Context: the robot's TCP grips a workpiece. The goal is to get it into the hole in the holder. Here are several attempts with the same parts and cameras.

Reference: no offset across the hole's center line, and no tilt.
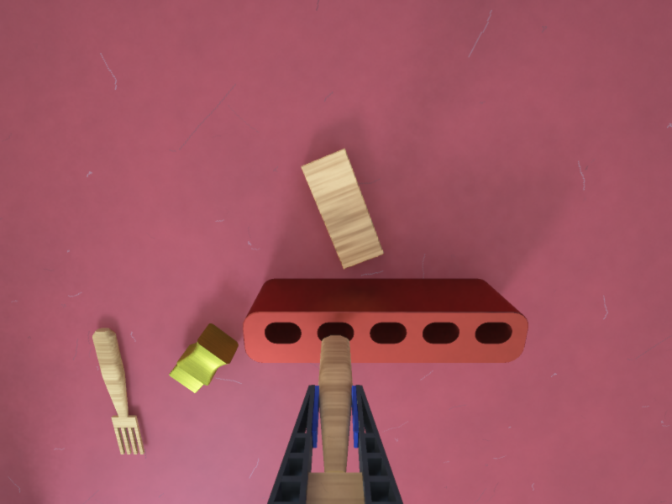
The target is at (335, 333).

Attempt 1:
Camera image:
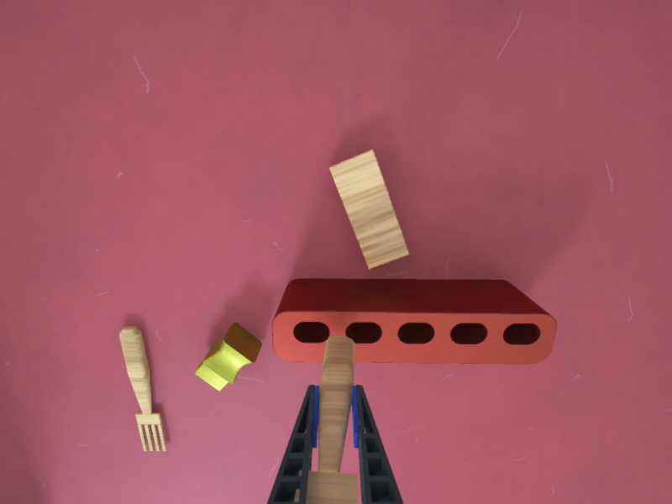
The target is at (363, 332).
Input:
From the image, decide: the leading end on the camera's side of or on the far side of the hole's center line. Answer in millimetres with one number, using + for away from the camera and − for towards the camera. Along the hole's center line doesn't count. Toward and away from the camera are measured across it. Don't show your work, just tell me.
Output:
-1.2

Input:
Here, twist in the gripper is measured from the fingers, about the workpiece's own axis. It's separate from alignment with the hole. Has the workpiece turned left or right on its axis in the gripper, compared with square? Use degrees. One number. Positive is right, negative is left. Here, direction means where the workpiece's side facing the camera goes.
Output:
0

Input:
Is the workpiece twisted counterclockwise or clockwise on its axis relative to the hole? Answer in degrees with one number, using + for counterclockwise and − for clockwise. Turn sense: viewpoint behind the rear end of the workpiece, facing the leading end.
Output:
0

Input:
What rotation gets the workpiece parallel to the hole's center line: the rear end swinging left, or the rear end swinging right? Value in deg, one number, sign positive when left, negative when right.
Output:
-3

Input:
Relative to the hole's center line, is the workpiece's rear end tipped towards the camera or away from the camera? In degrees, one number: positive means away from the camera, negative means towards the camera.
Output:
0
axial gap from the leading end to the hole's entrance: 7.9 mm

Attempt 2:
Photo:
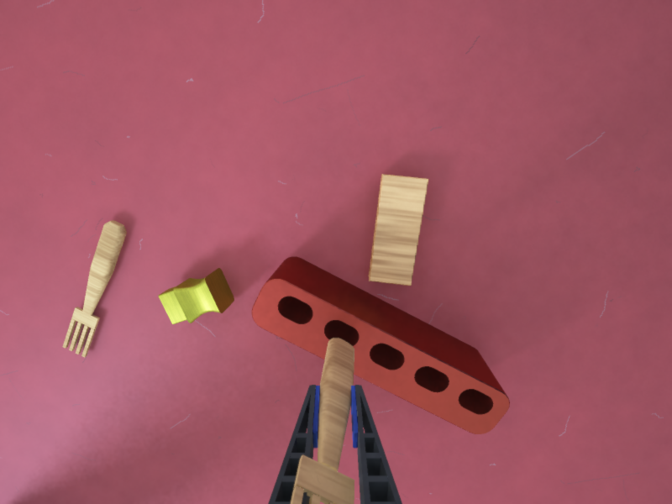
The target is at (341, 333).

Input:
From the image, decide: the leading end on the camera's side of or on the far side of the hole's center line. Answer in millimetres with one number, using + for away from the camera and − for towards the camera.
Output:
1.0

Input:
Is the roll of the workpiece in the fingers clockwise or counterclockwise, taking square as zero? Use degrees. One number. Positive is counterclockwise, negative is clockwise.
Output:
-27

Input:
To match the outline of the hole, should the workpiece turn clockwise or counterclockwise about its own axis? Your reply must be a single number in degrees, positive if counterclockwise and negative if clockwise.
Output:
0

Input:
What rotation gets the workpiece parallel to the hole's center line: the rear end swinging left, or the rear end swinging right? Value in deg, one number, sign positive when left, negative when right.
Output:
0

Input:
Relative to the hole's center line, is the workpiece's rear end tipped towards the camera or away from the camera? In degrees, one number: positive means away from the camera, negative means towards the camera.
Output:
0
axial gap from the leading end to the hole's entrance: 9.2 mm

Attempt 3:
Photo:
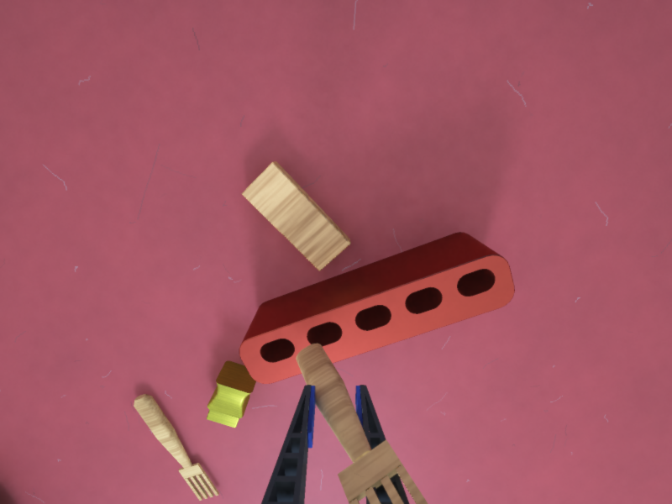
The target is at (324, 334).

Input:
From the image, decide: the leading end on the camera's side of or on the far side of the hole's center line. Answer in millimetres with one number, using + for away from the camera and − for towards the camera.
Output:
3.3

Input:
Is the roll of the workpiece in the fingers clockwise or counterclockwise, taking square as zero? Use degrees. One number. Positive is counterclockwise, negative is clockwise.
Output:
25

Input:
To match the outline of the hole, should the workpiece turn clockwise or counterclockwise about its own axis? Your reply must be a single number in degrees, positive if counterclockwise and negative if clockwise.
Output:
-3

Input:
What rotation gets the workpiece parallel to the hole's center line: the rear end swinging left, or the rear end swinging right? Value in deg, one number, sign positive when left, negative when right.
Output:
17

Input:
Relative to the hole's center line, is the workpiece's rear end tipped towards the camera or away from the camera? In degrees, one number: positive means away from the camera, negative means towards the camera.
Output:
-10
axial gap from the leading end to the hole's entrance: 12.0 mm

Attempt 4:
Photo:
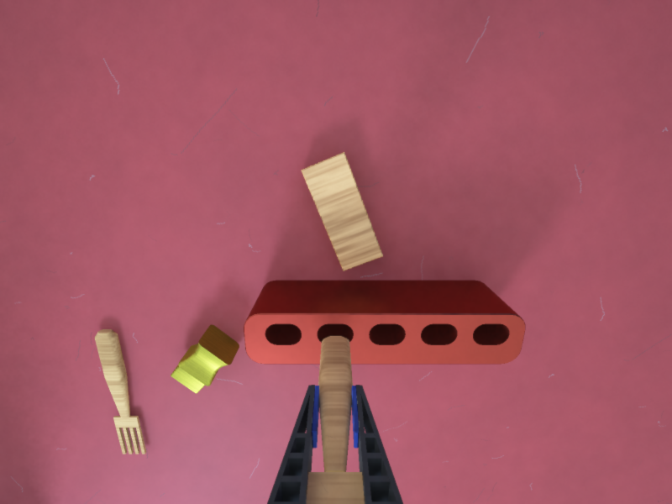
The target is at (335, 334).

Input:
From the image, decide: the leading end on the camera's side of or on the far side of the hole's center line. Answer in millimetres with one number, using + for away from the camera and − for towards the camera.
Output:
-2.0

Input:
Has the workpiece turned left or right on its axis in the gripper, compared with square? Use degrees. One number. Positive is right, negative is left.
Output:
0

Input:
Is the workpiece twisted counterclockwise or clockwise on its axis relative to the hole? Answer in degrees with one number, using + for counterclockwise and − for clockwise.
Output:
0

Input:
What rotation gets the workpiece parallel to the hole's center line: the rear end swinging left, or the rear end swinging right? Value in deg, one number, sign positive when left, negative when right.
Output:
0

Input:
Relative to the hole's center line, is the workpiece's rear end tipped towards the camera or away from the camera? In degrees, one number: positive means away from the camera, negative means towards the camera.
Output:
0
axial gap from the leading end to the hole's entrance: 8.4 mm

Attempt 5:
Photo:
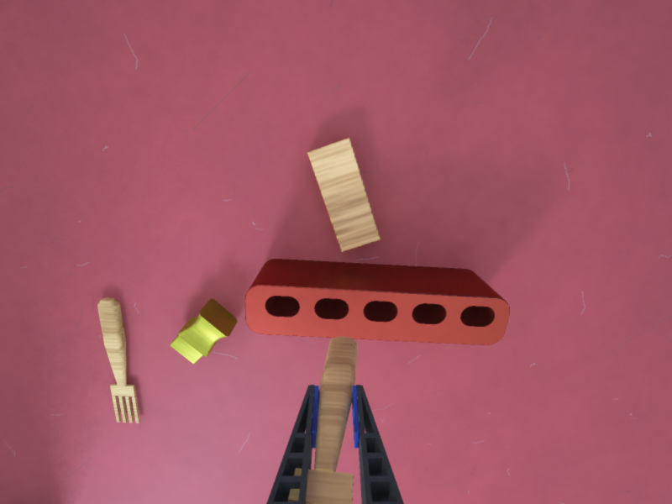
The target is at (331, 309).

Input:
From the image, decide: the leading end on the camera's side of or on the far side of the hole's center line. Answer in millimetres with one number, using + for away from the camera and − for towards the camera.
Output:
7.3

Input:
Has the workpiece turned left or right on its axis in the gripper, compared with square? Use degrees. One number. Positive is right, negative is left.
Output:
0

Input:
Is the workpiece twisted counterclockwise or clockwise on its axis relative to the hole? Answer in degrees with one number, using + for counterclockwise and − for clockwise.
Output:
3

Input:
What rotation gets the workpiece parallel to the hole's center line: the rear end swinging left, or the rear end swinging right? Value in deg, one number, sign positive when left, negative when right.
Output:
-6

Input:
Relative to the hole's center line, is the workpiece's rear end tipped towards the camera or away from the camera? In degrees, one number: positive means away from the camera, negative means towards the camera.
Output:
-1
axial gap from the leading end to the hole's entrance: 22.6 mm

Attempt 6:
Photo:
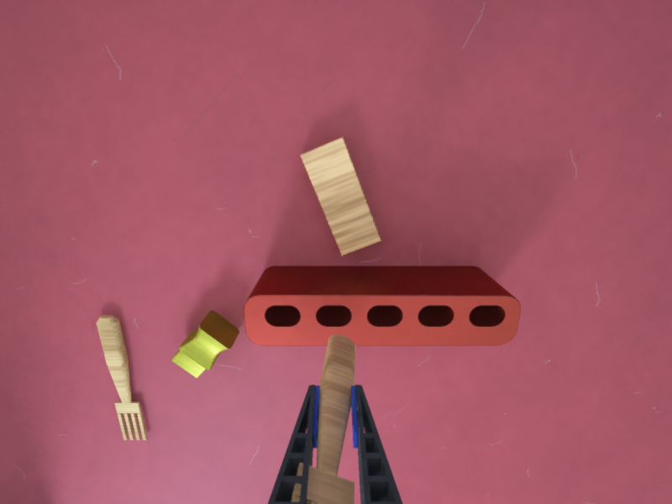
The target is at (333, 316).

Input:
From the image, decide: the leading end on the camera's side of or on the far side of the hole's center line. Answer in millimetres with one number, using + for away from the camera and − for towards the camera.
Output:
6.5

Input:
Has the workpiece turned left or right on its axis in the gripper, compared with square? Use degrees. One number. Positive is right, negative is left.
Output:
21

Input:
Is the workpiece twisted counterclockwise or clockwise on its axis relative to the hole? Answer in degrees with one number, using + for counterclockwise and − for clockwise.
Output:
-21

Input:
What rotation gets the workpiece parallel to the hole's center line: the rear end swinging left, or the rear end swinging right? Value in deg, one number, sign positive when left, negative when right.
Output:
-5

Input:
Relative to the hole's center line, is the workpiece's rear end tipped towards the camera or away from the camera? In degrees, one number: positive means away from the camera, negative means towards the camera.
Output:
0
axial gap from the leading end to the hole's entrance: 14.4 mm
